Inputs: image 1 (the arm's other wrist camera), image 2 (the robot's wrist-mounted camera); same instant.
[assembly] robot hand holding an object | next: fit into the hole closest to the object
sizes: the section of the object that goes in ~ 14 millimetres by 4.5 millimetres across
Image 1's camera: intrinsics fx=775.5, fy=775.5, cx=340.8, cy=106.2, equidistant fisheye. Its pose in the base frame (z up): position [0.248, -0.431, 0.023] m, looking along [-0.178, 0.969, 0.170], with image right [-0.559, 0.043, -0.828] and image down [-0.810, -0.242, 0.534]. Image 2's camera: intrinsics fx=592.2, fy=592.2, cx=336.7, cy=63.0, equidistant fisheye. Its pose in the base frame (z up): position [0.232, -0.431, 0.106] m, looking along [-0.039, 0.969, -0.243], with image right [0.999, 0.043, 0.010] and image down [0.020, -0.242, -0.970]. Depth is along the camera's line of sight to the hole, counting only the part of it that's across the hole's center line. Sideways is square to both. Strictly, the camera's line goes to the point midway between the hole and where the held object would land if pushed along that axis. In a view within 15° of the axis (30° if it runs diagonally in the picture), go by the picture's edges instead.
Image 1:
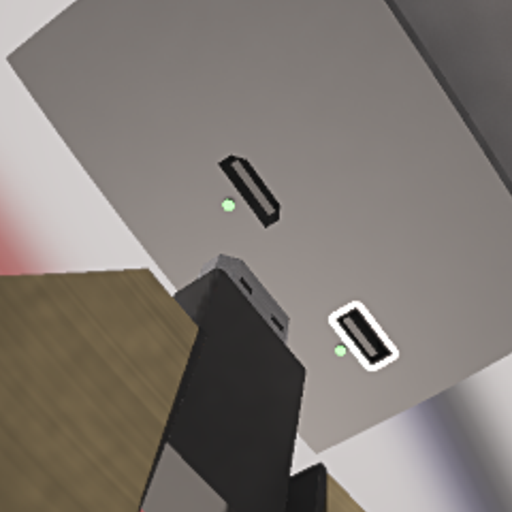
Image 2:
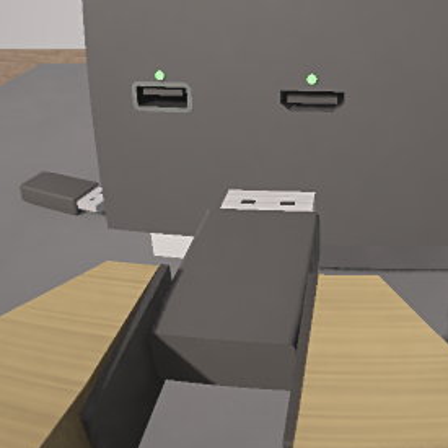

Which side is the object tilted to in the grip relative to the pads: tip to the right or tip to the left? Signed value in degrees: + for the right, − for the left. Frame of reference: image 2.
0

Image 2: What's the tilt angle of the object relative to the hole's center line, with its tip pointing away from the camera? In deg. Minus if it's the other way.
0

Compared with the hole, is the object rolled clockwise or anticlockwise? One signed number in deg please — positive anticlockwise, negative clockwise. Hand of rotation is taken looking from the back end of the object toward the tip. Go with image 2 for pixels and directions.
+1

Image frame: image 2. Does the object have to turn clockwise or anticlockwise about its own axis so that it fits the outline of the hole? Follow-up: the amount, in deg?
1 degree clockwise

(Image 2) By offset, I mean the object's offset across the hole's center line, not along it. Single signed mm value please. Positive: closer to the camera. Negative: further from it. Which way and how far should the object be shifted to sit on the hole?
5.6
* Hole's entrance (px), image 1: (252, 189)
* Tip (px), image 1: (252, 297)
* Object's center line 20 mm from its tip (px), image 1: (223, 387)
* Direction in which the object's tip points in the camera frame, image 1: [0.04, -0.24, 0.97]
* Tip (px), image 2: (272, 202)
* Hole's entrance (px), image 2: (312, 101)
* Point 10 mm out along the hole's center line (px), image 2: (307, 116)
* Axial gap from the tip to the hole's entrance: 39.2 mm
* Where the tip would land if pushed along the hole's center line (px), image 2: (297, 122)
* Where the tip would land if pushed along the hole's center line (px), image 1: (286, 189)

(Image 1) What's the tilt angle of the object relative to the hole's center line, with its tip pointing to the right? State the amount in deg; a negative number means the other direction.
0

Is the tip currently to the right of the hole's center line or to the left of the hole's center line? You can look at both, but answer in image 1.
Right

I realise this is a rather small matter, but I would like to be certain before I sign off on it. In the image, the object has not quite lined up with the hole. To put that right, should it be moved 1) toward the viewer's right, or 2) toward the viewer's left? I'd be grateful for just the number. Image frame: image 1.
2
